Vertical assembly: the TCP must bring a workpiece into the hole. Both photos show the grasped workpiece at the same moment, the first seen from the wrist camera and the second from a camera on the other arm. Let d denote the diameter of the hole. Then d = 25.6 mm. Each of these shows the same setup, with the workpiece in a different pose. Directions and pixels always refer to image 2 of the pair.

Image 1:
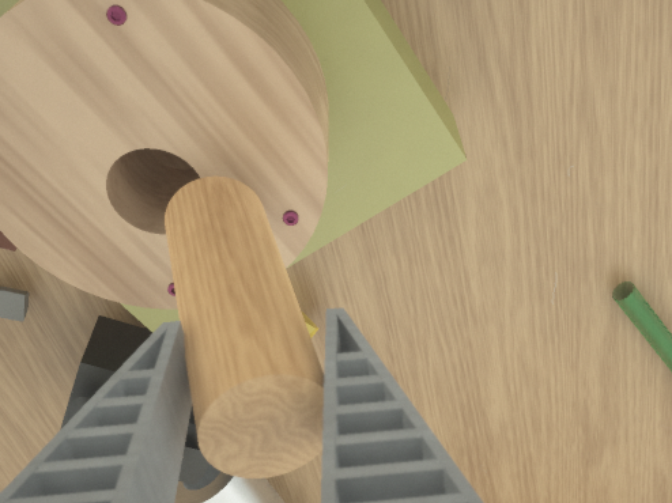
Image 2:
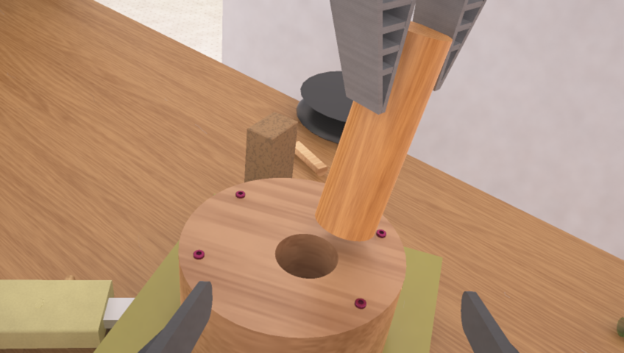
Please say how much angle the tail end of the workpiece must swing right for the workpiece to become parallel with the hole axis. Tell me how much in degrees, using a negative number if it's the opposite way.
-9
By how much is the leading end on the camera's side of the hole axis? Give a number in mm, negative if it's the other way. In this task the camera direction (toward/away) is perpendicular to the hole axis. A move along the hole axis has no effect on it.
-11
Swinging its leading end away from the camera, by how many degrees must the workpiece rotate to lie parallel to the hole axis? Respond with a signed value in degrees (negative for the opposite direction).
+10
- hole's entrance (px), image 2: (306, 255)
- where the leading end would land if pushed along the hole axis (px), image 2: (341, 243)
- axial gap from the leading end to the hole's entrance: 11 mm

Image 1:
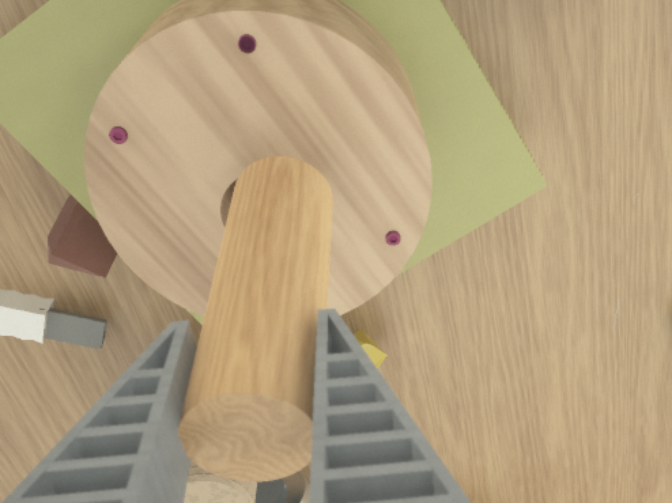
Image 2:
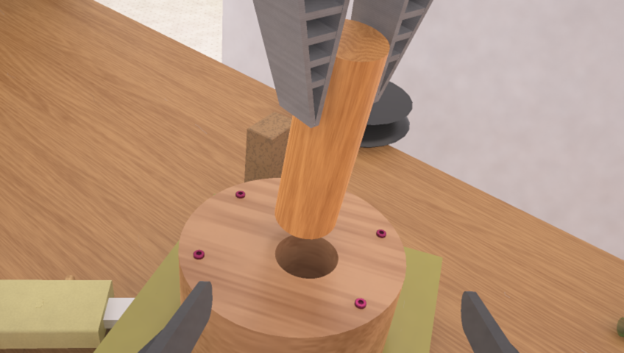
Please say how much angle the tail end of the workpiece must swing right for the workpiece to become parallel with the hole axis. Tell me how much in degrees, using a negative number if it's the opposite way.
-4
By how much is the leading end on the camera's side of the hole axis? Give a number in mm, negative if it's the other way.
-11
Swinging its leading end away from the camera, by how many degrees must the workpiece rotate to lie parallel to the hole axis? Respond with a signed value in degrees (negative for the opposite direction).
-7
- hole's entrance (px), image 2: (306, 255)
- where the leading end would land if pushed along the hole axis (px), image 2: (302, 236)
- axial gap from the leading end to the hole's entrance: 12 mm
